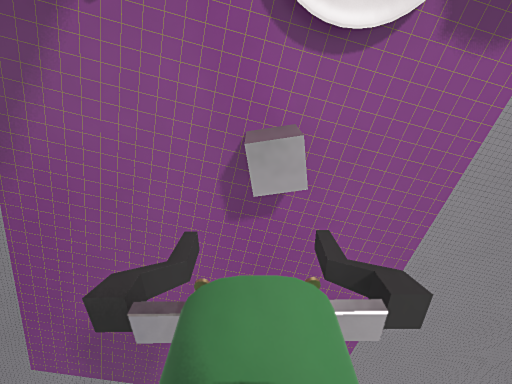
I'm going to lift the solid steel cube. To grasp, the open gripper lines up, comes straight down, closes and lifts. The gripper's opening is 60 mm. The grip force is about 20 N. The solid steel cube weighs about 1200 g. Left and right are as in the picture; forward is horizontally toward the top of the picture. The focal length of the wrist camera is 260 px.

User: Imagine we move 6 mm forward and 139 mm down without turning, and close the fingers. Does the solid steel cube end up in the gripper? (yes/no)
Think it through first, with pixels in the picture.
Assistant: Open fingertips: [225, 153] and [286, 152]
Their height above the table: 31 mm
Way in: a finger hits the solid steel cube at [296, 164].
Answer: no

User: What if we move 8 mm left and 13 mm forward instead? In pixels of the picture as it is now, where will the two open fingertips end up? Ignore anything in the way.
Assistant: [178, 219] and [300, 218]

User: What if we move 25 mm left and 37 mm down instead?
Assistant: [170, 207] and [264, 206]

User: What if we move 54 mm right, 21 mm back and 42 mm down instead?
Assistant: [291, 230] and [377, 229]

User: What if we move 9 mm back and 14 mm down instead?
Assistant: [204, 239] and [308, 237]
